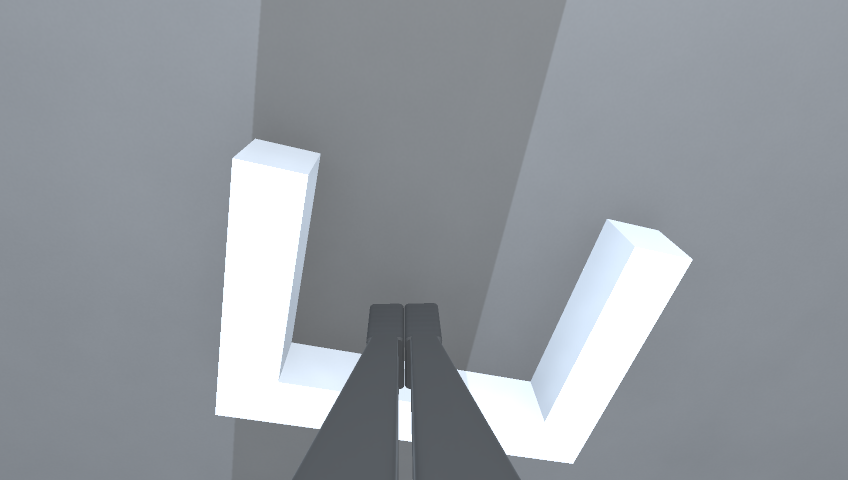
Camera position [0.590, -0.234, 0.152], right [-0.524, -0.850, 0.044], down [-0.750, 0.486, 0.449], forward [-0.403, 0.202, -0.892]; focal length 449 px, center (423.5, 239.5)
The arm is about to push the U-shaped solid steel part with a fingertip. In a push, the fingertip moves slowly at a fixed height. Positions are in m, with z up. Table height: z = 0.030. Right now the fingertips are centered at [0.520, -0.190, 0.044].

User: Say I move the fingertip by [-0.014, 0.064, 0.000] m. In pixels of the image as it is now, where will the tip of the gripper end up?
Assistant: [267, 440]

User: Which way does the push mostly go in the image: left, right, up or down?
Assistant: left

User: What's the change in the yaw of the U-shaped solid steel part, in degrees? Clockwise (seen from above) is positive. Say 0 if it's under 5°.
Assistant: -21

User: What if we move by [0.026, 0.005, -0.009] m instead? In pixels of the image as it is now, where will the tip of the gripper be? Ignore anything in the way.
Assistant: [342, 257]
